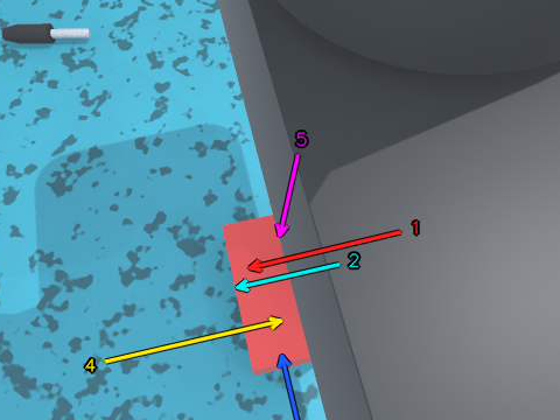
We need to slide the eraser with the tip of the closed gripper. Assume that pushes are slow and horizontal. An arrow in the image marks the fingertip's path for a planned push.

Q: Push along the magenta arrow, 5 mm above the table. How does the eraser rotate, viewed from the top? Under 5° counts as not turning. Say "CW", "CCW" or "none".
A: none
